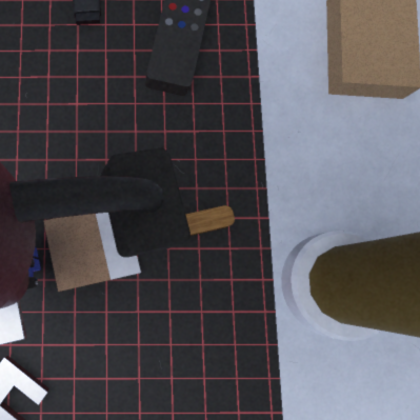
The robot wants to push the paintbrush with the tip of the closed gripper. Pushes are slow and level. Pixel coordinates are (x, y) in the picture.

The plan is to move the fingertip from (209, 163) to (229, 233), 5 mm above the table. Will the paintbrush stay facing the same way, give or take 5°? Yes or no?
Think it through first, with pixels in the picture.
In the picture, it goes mostly down.
The center of mass is at (121, 240).
The push's line passes right of the center of mass.
Pushing down, right of the center of mass, turns it clockwise.
Answer: No
